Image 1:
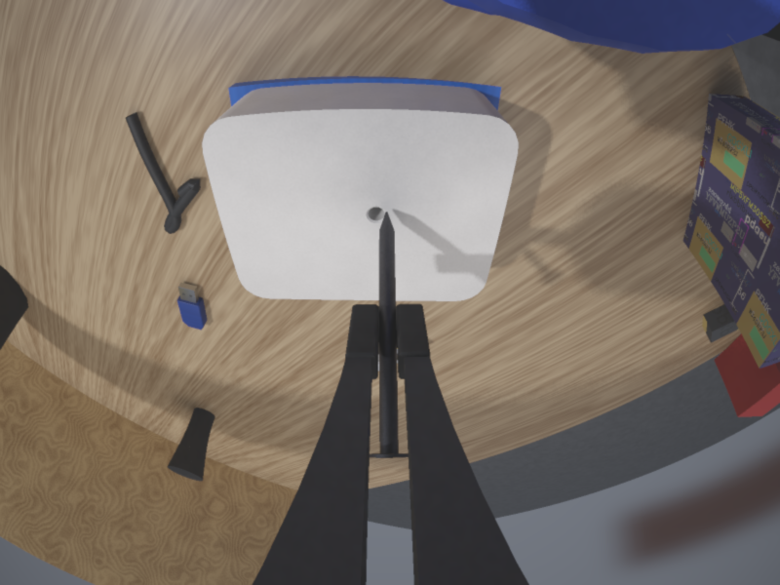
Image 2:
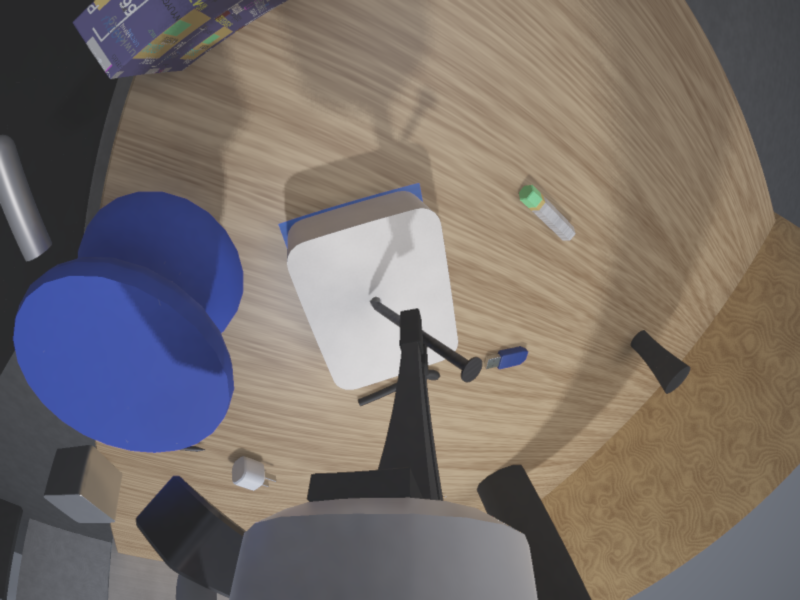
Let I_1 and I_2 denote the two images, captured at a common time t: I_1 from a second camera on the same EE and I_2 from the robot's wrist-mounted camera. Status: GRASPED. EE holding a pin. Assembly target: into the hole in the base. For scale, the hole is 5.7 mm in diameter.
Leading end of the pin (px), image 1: (386, 212)
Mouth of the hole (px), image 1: (376, 215)
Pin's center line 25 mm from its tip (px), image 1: (387, 279)
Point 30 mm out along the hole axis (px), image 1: (374, 273)
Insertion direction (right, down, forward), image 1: [-0.01, -0.71, 0.71]
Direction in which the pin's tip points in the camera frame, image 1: [-0.01, -0.91, 0.41]
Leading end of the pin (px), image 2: (369, 301)
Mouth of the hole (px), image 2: (375, 301)
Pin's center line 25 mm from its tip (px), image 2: (396, 319)
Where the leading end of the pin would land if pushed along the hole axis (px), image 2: (368, 298)
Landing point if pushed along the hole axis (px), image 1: (386, 207)
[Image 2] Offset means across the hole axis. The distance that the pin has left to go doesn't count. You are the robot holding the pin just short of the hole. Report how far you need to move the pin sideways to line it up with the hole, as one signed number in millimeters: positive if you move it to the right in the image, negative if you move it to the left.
+2.8 mm
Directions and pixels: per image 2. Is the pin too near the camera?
Yes
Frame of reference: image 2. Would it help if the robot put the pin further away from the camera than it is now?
Yes
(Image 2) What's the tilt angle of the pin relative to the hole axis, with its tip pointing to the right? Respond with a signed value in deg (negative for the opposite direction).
-21
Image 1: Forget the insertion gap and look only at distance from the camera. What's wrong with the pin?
Too close to the camera.
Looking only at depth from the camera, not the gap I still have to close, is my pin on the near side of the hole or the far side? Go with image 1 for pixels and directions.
It's on the near side.
